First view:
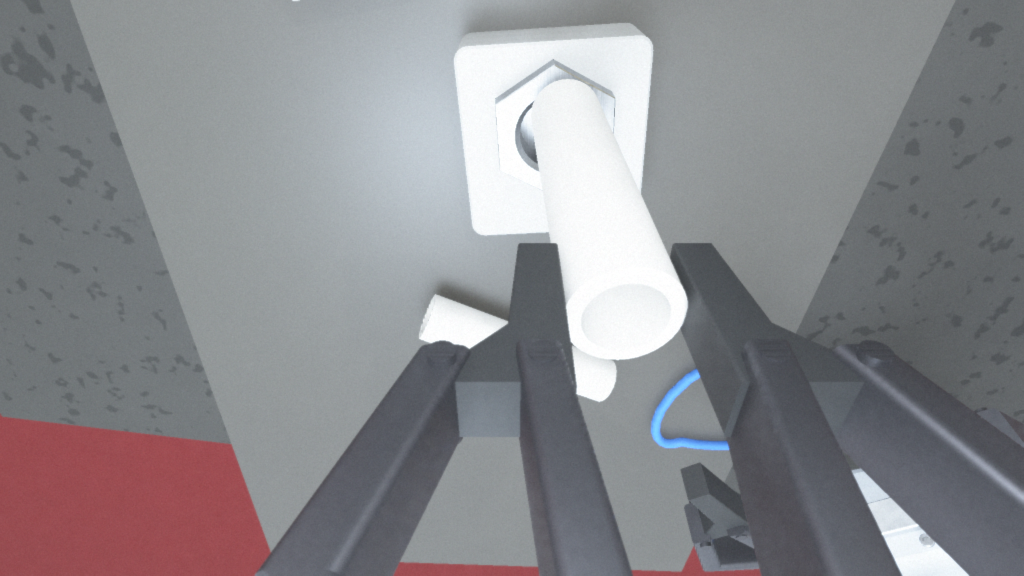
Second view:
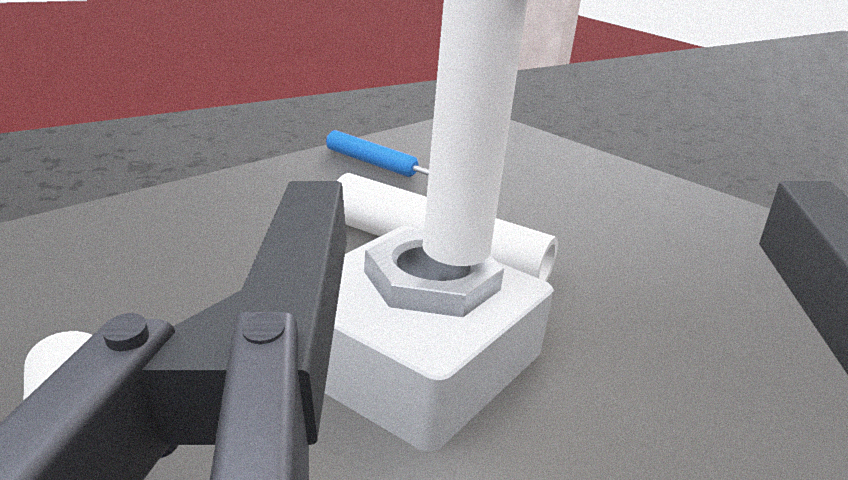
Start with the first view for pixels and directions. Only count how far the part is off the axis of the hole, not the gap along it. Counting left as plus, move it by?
5 mm
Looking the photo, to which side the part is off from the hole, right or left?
Right
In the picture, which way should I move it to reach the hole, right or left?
left
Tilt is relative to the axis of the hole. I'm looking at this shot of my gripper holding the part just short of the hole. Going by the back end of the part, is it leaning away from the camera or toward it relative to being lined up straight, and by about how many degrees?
Away from the camera, 4.5°
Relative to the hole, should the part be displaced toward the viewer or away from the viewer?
Away from the viewer
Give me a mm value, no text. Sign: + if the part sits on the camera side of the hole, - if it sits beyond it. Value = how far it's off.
7
